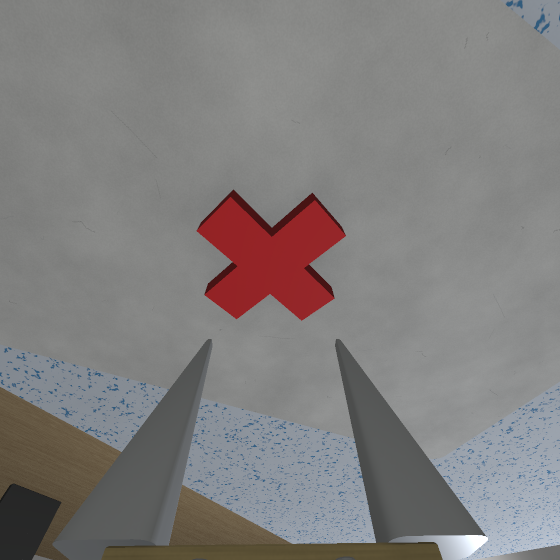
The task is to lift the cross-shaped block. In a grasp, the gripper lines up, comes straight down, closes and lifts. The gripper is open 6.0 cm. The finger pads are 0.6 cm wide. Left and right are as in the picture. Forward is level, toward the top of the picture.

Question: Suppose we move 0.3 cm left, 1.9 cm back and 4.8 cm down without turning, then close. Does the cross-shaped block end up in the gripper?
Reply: No

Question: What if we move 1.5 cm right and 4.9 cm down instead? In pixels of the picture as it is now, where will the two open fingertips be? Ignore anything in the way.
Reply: (250, 285) and (346, 285)

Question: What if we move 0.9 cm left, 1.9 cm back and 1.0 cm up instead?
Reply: (194, 385) and (316, 385)

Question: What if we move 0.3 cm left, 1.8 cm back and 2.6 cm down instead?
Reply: (218, 332) and (319, 332)

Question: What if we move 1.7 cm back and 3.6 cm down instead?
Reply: (225, 319) and (322, 319)

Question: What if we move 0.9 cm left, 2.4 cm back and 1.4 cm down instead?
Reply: (205, 354) and (310, 354)

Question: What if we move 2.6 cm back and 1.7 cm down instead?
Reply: (223, 352) and (325, 352)
